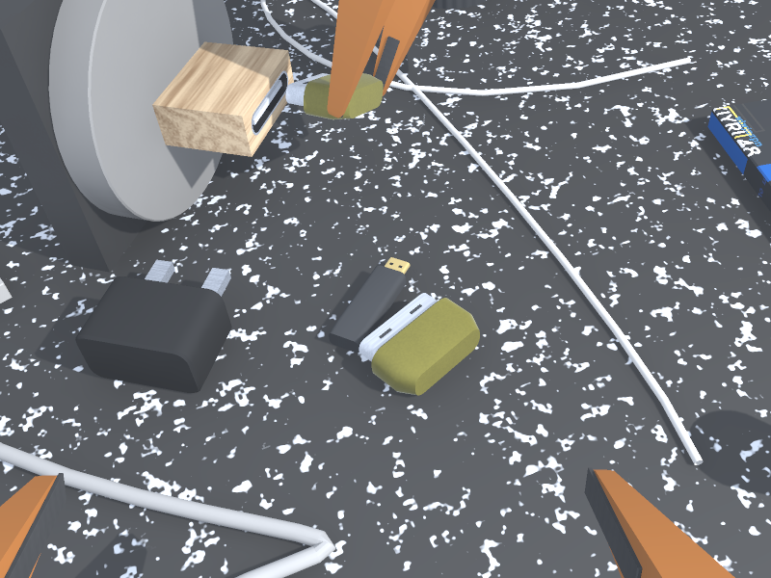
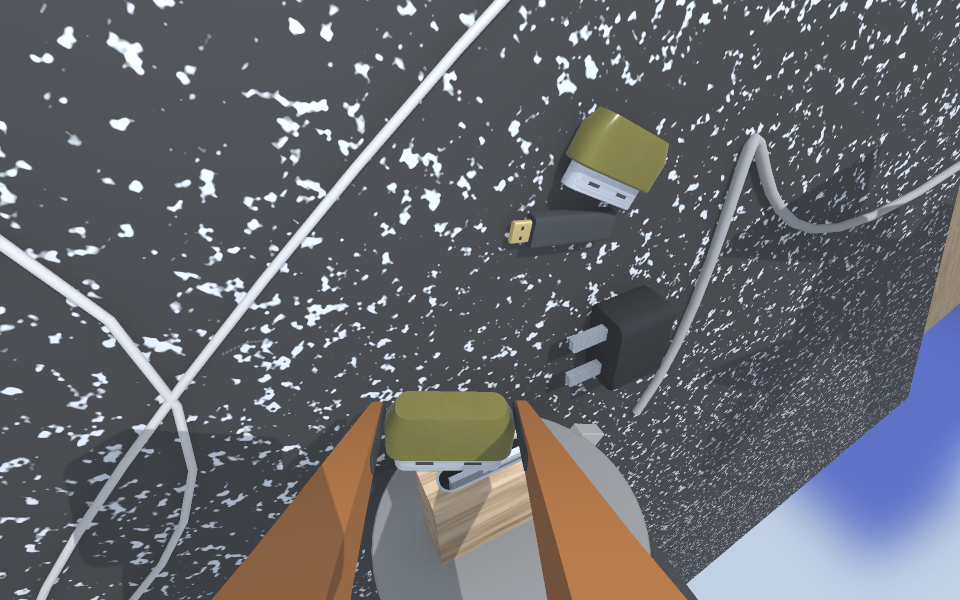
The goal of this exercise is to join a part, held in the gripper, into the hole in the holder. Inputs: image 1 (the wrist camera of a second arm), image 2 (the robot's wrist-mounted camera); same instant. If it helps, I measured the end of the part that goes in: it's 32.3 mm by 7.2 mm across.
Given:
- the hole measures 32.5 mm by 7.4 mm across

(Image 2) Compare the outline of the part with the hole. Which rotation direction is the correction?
Counterclockwise

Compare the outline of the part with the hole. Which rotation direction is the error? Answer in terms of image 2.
Clockwise

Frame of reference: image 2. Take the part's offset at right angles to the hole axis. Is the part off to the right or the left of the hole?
It's off to the left.

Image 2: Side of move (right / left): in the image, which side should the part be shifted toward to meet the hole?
Right

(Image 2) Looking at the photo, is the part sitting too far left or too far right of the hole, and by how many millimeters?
Too far left, 11.9 mm

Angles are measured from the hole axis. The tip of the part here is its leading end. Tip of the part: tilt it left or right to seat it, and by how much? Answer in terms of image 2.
Right by 5°

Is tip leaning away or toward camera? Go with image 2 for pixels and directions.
toward

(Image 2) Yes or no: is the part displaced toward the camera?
Yes
